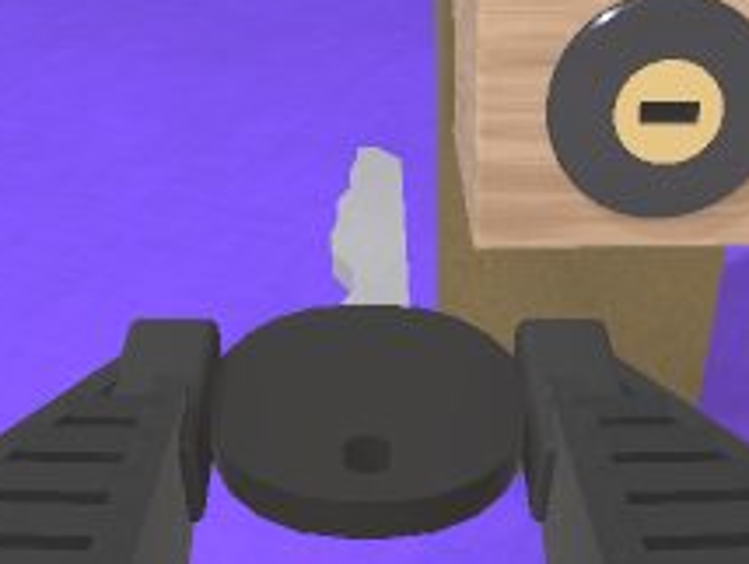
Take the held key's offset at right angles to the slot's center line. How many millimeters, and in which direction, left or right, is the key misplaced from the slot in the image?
34.3 mm, left
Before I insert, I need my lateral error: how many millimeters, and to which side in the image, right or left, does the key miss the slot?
34.3 mm, left
